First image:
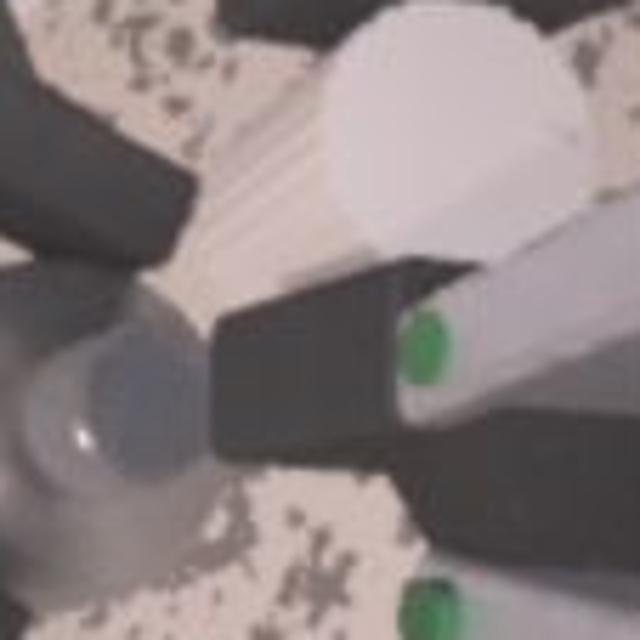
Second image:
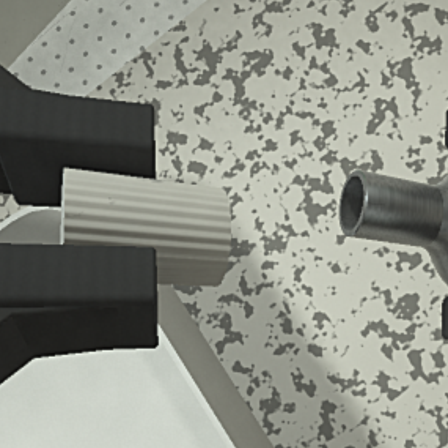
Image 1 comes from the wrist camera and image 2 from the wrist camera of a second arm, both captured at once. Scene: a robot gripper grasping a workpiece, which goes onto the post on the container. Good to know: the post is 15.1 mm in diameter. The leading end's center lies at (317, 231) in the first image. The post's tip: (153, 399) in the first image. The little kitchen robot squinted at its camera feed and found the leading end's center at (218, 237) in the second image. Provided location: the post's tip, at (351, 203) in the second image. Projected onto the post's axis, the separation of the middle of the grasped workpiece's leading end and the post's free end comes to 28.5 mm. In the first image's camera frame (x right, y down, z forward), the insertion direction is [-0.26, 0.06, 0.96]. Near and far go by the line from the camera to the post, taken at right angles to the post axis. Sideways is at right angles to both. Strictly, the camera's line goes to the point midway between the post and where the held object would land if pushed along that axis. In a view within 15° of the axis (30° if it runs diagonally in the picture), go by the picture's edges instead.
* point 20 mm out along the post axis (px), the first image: (221, 375)
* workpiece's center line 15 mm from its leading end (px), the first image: (390, 185)
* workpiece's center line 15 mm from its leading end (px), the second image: (136, 230)
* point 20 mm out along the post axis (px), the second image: (264, 187)
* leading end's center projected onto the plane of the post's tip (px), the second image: (348, 254)
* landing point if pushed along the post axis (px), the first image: (207, 286)
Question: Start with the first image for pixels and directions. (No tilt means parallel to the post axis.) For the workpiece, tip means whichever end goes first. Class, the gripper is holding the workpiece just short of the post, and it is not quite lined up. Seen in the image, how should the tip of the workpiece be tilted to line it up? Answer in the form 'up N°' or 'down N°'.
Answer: up 2°
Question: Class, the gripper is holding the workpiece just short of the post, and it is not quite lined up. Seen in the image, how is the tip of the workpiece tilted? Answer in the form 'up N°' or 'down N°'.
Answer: down 2°
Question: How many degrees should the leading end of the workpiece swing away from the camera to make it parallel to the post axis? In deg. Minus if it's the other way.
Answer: 1
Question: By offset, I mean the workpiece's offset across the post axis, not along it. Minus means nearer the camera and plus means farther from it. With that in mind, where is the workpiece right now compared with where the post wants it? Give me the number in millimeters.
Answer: +9 mm
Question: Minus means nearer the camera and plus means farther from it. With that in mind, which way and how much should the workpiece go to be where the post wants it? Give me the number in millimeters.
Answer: -9 mm
